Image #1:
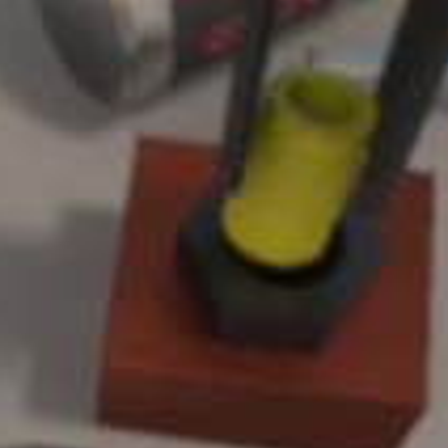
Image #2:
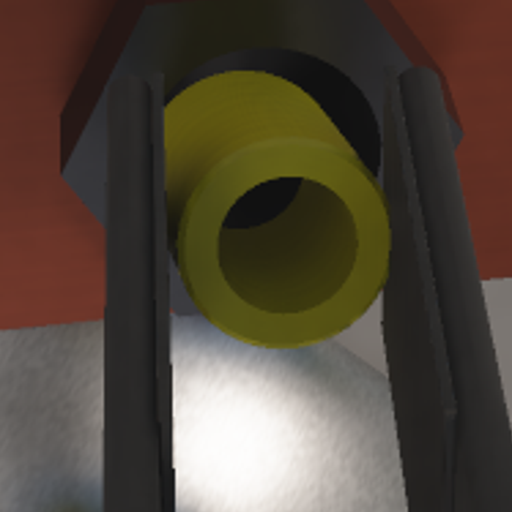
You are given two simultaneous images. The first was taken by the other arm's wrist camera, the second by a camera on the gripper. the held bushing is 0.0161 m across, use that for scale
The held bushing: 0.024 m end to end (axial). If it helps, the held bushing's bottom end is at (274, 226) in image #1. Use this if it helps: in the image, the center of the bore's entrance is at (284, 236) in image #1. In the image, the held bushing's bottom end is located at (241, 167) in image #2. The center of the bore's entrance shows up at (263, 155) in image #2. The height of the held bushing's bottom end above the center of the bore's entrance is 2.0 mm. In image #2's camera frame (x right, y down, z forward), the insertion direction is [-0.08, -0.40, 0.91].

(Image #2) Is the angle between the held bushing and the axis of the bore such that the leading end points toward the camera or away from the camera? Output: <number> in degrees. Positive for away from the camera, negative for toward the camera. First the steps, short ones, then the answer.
If it were straight, the held bushing would be seen about 27° from end-on
It's seen about 16° from end-on
Its back end leans 27 - 16 = 11° toward the camera, so its leading end points away from the camera
=> 11
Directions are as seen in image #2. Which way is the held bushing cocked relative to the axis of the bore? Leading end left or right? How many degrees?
Left, 6°
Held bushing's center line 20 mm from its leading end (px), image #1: (315, 122)
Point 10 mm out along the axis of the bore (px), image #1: (297, 197)
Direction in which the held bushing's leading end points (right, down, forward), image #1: [-0.13, 0.56, 0.82]
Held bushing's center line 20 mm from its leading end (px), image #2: (280, 232)
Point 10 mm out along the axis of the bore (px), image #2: (272, 211)
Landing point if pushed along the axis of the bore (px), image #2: (239, 156)
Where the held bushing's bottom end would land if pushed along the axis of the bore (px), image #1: (272, 233)
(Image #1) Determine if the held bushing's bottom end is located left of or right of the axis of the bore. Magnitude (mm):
Left, 1.9 mm
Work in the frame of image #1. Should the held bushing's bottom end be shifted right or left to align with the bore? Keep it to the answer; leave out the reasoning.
Right
